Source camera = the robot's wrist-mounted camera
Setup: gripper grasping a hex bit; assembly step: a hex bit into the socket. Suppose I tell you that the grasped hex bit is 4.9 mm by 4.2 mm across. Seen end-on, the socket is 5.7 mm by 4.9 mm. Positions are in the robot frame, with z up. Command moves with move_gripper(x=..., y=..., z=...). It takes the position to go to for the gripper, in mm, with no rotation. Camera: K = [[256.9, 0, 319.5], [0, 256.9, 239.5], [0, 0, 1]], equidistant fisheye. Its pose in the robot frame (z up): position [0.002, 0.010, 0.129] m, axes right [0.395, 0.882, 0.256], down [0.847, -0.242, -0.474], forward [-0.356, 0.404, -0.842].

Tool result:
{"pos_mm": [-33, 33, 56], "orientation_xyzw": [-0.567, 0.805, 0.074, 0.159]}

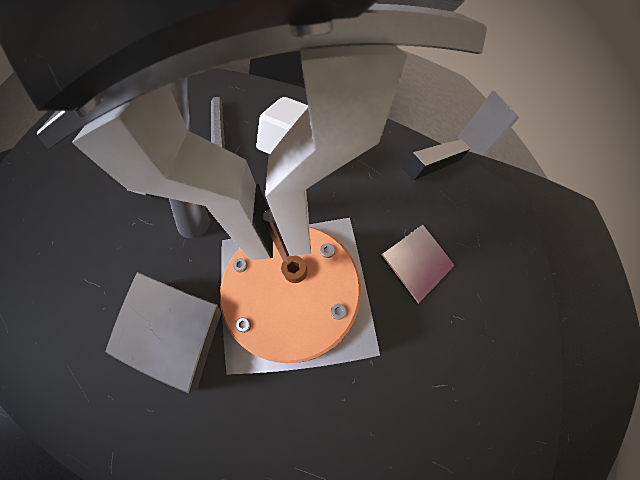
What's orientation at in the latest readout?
[-0.567, 0.805, 0.074, 0.159]
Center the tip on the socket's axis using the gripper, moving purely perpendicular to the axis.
move_gripper(x=-33, y=33, z=56)
